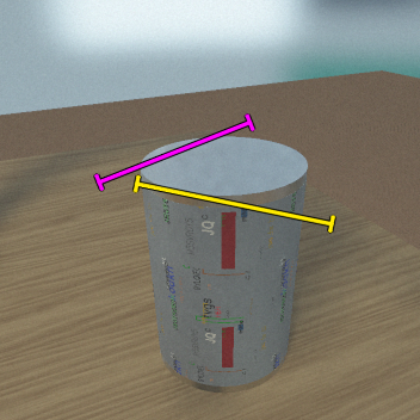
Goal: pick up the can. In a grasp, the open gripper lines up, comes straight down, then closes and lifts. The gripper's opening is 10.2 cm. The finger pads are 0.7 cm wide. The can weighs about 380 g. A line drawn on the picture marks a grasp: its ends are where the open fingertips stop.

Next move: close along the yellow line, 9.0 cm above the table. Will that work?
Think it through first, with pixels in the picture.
Open fingertips: (136, 183) and (331, 224)
Way in: clear.
The fingers overlap it by 2.0 cm from their tips.
Width at the pads: 7.3 cm
Once gripped, the pads press on it head-on.
Weight: about 380 g
Center of mass: (223, 264), 0.1 cm horizontally from the middle of where it's gripped
The pads can hold that.
Answer: Yes.
